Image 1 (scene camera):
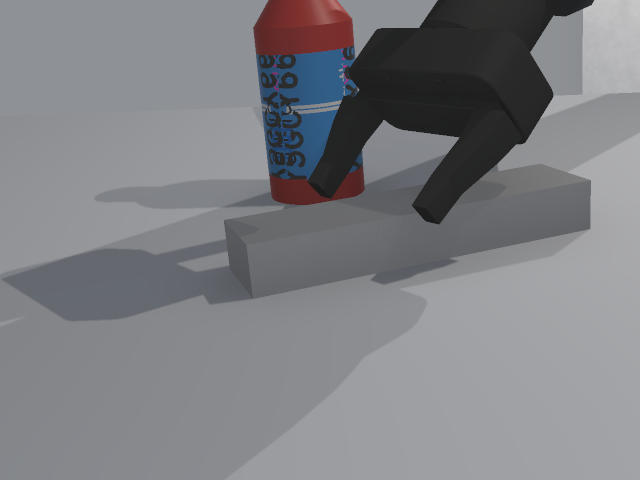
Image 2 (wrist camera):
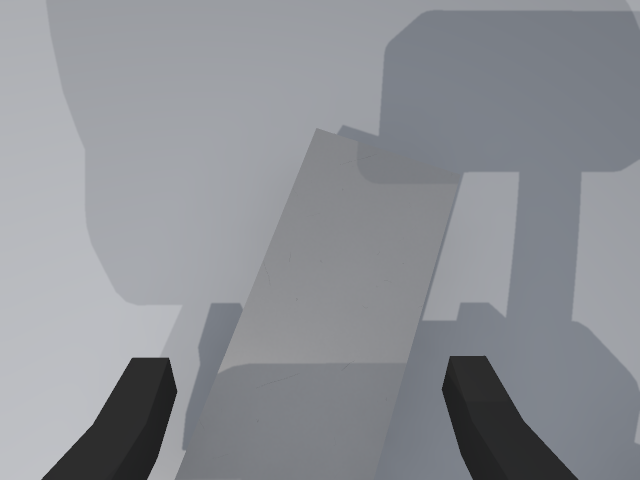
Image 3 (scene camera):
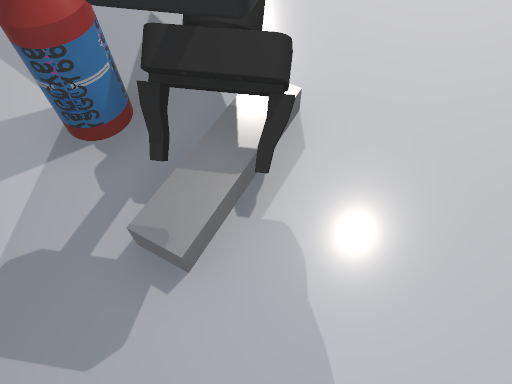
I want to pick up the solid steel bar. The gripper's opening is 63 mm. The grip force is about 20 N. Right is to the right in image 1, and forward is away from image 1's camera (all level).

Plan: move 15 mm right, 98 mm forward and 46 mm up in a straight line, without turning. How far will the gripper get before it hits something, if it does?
About 61 mm
